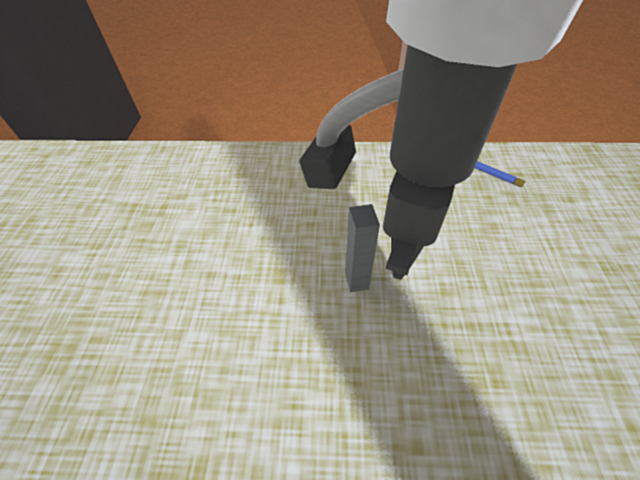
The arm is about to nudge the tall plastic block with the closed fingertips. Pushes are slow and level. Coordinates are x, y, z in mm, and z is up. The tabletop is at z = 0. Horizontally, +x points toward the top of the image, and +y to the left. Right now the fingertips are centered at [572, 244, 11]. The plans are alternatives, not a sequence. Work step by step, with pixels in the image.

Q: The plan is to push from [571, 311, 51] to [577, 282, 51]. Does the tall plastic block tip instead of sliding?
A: Center of mass: [360, 252]
Path: [321, 252] to [357, 246]
The push is 51 mm up, and the edge of the base is 9 mm past the center of mass.
Tipping takes table friction over about 0.2, and most tables have more.
Answer: Yes.

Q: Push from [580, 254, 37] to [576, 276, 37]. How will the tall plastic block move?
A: Center of mass: [360, 252]
Path: [388, 252] to [362, 257]
The push is 37 mm up, and the edge of the base is 9 mm past the center of mass.
Tipping takes table friction over about 0.2, and most tables have more.
Answer: It starts to tip over.
